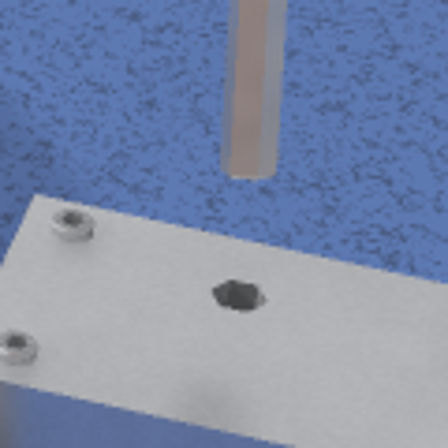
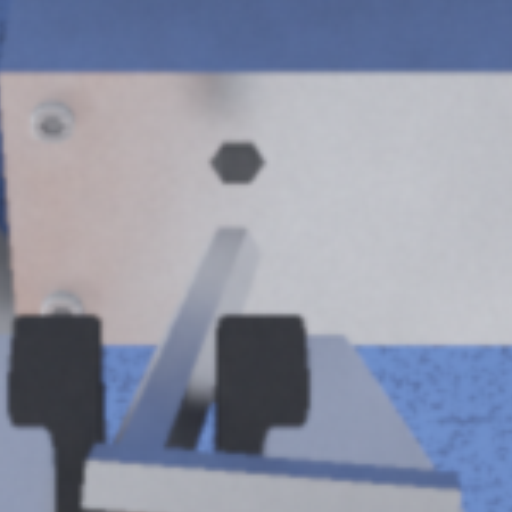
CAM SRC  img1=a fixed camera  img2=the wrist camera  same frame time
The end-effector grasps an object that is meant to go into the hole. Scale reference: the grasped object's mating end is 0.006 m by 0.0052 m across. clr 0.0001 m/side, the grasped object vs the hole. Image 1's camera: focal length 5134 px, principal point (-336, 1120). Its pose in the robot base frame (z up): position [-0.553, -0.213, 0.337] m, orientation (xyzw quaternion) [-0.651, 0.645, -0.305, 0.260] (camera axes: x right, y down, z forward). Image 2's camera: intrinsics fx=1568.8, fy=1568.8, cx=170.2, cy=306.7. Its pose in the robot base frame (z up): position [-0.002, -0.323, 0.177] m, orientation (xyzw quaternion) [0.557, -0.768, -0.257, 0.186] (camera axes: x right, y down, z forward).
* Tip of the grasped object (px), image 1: (247, 175)
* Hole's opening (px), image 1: (239, 296)
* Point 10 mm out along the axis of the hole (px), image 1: (252, 216)
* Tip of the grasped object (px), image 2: (232, 251)
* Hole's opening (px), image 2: (237, 162)
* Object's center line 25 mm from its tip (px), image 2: (201, 327)
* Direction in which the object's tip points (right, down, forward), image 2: [0.14, -0.30, 0.94]
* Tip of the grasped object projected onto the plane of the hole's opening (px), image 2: (228, 170)
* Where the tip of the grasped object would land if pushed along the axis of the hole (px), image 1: (228, 298)
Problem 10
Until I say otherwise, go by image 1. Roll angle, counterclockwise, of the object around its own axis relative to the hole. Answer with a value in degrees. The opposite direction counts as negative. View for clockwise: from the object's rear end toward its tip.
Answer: 0
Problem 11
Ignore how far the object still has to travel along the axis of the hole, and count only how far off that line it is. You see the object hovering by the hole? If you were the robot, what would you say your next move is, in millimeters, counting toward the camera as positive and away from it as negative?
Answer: -0.8 mm
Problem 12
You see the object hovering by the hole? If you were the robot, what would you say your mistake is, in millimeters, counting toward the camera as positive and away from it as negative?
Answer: +0.8 mm
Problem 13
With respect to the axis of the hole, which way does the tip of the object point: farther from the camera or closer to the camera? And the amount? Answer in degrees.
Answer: 20° closer
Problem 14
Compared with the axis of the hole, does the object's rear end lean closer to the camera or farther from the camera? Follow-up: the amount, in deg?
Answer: 20° farther
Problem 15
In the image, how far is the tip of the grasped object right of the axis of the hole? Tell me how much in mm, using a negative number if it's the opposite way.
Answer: -1.1
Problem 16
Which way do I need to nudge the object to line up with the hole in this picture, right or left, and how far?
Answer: Right, 1.1 mm
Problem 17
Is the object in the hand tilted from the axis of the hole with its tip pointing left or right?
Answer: Right
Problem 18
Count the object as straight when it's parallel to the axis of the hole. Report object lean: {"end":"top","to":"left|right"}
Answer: {"end":"top","to":"left"}
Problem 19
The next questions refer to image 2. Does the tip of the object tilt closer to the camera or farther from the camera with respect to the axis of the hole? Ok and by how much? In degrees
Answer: 20° farther
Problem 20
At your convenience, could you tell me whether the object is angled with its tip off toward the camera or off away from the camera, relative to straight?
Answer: Away
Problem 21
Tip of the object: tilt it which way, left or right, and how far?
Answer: 7° to the left
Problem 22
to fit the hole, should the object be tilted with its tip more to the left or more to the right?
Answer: left
